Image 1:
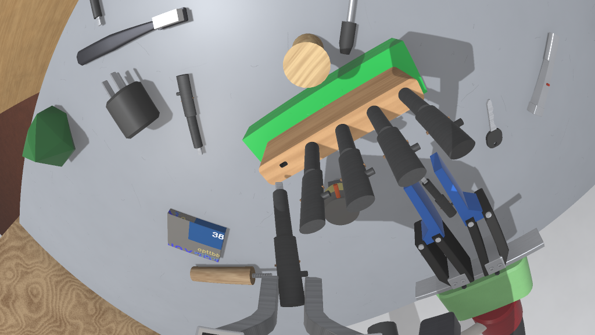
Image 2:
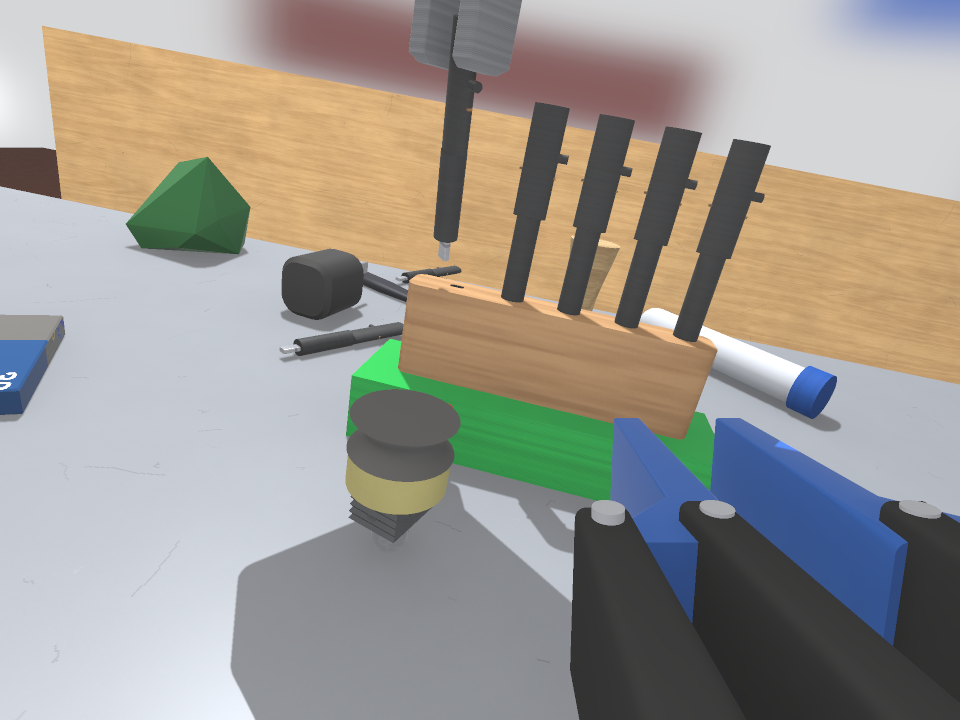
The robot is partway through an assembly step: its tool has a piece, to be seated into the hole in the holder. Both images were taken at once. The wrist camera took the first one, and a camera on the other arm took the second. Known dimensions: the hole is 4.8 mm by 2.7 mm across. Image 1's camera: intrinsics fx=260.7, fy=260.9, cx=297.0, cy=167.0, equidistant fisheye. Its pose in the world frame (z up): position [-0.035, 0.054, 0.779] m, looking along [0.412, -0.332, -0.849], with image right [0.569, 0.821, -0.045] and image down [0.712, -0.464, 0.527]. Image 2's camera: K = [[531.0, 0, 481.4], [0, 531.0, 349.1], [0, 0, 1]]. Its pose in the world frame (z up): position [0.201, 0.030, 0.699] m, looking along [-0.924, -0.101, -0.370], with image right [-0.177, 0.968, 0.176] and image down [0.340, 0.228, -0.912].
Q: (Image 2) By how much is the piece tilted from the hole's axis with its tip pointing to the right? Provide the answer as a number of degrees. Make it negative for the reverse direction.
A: 2

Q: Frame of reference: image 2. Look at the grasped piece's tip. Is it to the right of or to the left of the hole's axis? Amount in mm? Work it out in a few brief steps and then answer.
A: Tip at (443, 258), hole at (457, 286)
Gap along the axis ≈ 9.8 mm
Pushed straight in, it lands at (439, 285)
Its miss has a component of 17.8 px to the left
Scale that way ≈ 2.88 px/mm
Offset = 17.8 / 2.88 = 6.2 mm
So: 6.2 mm left

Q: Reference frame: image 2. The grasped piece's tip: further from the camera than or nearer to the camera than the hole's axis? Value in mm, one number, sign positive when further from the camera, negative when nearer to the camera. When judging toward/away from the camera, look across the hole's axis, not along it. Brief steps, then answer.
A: Image 2: tip at (443, 258), hole at (457, 286)
Image 1: tip at (278, 183), hole at (283, 164)
Let g be the gap along the axis, d the offset away from image 2's camera, and s the offset to the right in image 2
s ≈ -6.2 mm
In image 2 it looks 8.6 mm out along the axis: 0.96 g + 0.27 d = 8.6
In image 1 it looks -0.9 mm across the axis (right is positive): -0.83 d + 0.56 s = -0.9
Solving: g = 9.8 mm, d = -3.1 mm
So: -3.1

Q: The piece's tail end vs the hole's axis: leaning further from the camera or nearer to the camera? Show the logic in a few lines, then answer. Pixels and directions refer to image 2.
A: If it were straight, the piece would be seen about 77° from end-on
It's seen about 61° from end-on
Its tail end leans 77 - 61 = 16° nearer to the camera, so its tip points further from the camera
So: nearer

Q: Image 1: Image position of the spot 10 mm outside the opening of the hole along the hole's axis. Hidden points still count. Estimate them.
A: (282, 173)

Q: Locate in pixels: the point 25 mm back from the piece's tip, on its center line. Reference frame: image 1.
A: (282, 219)

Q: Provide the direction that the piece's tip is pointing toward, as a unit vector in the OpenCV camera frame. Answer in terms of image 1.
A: [-0.13, -0.70, 0.71]

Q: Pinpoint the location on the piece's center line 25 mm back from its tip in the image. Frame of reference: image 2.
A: (450, 186)

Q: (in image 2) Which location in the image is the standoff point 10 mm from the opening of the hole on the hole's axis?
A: (461, 258)

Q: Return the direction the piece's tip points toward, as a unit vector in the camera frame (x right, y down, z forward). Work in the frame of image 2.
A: [-0.13, 0.78, 0.61]

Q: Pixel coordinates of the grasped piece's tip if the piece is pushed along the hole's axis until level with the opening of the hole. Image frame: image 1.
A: (280, 173)

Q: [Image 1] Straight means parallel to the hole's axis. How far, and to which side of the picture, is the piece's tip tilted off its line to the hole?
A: 12° to the left

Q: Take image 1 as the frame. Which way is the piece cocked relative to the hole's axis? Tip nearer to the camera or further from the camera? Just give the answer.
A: nearer

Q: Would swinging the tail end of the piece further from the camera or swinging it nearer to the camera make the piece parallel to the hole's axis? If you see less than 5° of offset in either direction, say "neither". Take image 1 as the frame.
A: nearer
